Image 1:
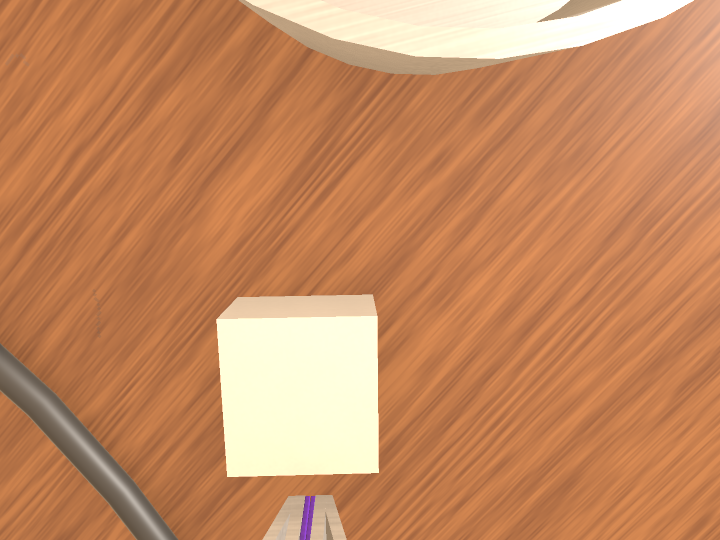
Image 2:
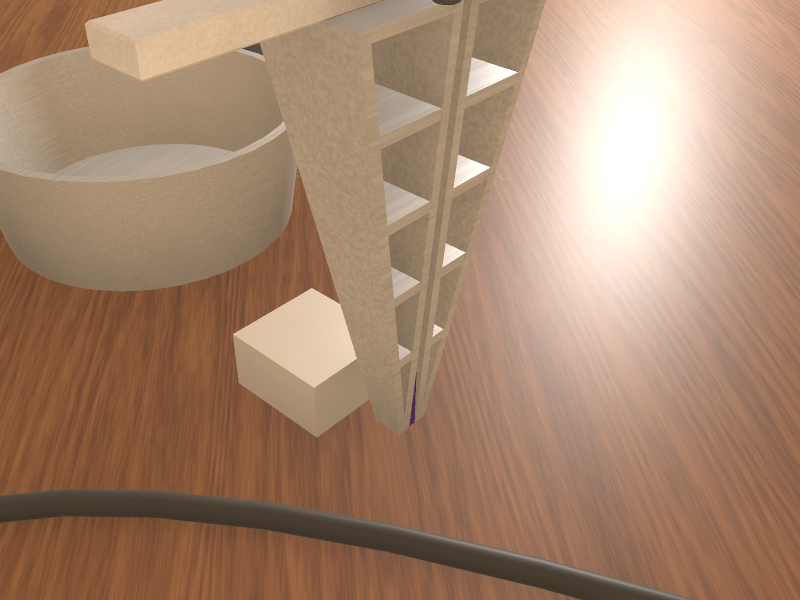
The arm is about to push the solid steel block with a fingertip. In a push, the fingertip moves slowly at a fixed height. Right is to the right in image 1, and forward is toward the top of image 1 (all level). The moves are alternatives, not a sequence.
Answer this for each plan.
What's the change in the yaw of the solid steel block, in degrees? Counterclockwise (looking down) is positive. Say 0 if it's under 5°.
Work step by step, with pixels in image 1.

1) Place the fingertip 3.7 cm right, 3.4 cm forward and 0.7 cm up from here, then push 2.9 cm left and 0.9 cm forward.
Center of mass: [304, 380]
Path: [485, 381] to [341, 339]
Looking along the push, its line passes 1.2 cm right of the center of mass.
Pushing on the right turns it counterclockwise.
Answer: 20

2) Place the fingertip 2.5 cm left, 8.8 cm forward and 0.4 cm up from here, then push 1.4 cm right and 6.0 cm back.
Center of mass: [304, 380]
Path: [165, 106] to [255, 407]
Looking along the push, its line passes 1.1 cm right of the center of mass.
Pushing on the right turns it counterclockwise.
Answer: 35
